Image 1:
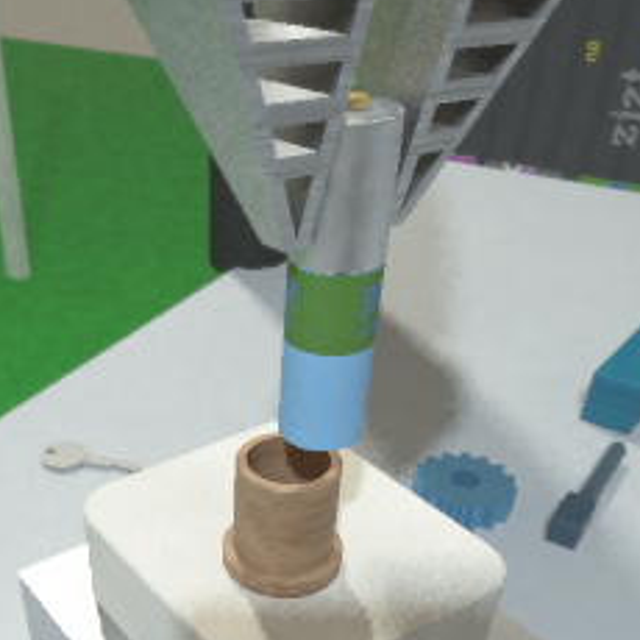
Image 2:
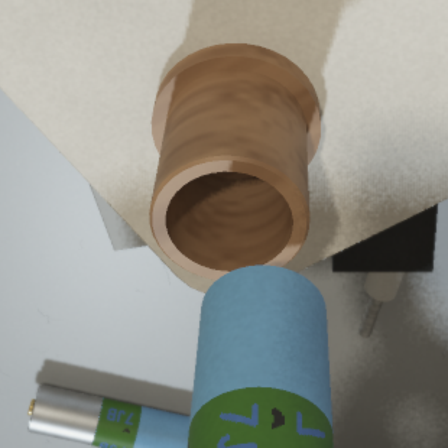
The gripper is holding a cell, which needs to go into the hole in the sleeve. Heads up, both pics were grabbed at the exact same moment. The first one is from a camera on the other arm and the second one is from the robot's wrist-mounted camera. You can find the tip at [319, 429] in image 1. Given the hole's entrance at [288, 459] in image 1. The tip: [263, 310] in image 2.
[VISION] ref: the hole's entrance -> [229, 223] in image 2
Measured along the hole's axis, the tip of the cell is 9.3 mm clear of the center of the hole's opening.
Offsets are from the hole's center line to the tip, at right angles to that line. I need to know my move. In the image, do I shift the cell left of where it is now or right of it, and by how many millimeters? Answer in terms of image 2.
Left of it, 4.5 mm

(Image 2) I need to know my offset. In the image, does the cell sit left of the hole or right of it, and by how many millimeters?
Right of it, 4.5 mm

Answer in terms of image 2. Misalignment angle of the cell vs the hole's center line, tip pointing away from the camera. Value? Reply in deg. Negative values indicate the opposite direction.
0

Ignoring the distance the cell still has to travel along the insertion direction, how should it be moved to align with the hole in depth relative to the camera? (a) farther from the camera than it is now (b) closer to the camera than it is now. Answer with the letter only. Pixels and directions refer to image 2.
b

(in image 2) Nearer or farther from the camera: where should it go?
nearer

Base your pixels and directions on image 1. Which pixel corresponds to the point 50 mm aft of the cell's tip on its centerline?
[351, 106]

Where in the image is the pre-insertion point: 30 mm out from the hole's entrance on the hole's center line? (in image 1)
[300, 300]

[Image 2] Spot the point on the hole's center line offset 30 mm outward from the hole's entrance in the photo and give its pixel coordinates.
[213, 431]

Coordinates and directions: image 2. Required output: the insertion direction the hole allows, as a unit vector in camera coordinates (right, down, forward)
[0.03, -0.49, 0.87]

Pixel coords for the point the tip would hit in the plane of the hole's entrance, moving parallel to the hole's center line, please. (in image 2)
[265, 254]

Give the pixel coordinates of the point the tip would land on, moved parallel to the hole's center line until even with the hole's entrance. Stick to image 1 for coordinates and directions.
[315, 474]

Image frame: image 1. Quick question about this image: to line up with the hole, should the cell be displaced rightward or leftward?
It should be displaced leftward.

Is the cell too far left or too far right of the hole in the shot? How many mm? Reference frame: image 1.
Right, 4.9 mm
